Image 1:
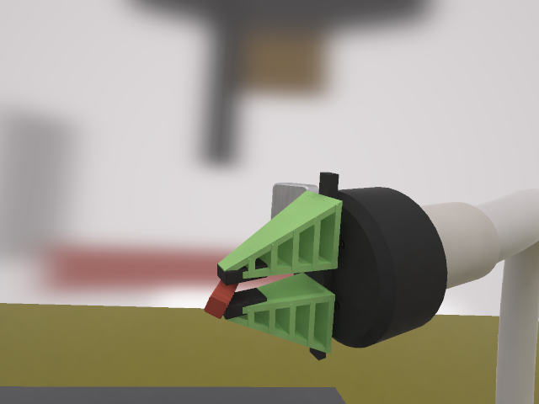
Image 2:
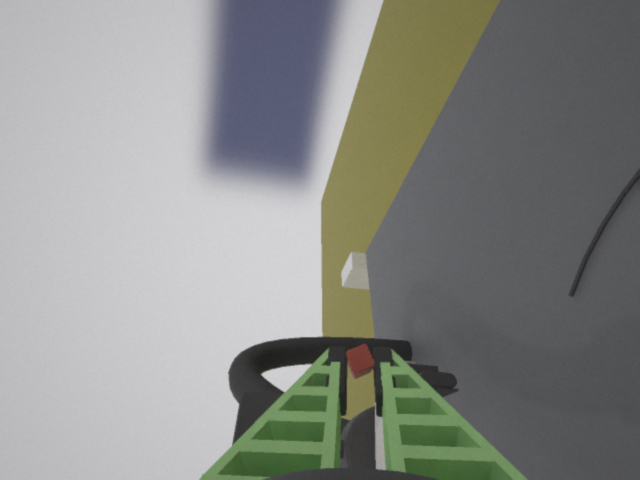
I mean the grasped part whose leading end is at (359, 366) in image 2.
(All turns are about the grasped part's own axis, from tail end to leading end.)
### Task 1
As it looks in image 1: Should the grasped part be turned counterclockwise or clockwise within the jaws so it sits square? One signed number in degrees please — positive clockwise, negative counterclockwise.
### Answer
-23.1
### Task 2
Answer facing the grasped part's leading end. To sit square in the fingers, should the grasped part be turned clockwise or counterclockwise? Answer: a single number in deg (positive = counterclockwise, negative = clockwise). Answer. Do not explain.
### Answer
23.1
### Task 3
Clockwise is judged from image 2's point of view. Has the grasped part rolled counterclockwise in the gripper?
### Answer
yes
